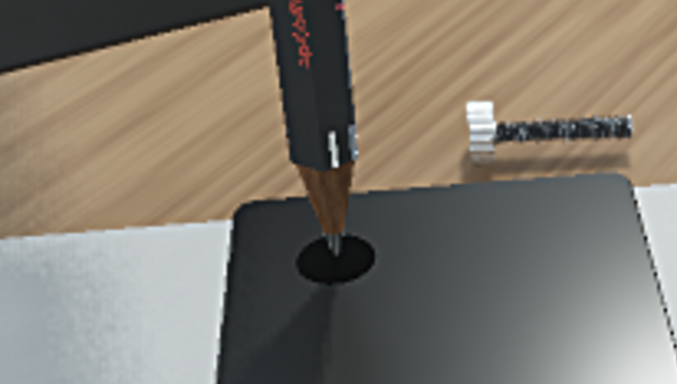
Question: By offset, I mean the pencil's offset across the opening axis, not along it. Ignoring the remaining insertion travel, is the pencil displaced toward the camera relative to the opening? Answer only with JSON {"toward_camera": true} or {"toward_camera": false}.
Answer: {"toward_camera": true}
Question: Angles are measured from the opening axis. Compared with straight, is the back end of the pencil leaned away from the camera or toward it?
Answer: Toward the camera
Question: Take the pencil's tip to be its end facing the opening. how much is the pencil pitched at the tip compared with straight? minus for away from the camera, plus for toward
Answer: -3°
